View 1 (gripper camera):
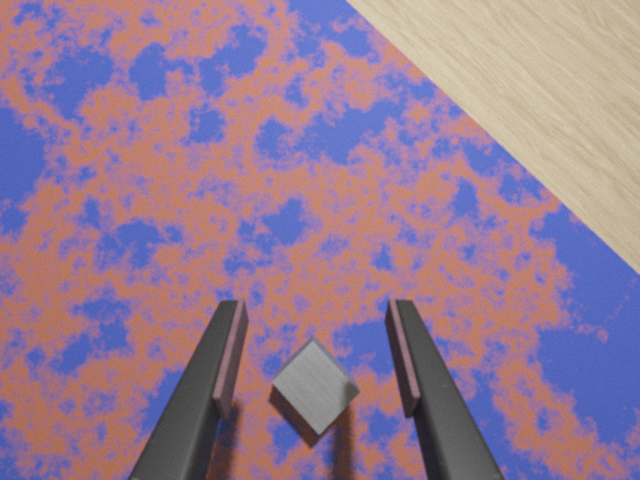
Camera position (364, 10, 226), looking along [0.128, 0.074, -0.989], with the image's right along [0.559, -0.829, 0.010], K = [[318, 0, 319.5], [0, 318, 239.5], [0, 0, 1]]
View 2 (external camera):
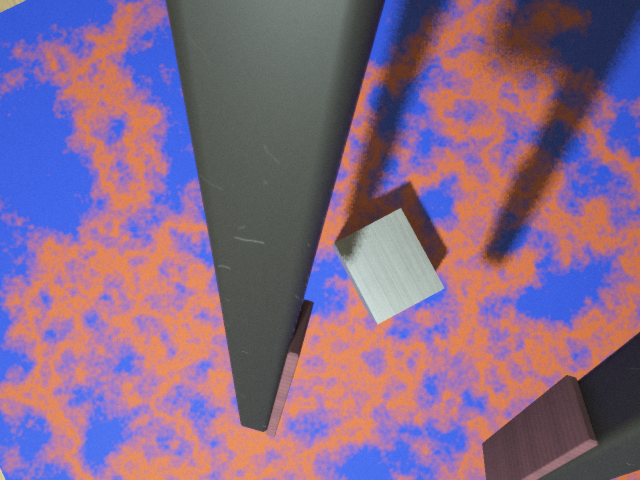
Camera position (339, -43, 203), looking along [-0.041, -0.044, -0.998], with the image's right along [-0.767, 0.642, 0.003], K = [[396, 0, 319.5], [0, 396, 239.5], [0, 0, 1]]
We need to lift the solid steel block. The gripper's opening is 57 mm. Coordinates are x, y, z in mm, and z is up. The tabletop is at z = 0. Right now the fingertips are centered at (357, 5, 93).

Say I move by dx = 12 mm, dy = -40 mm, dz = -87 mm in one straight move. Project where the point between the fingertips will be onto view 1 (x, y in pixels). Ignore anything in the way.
(375, 319)

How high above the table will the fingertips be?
6 mm

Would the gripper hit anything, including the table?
Yes
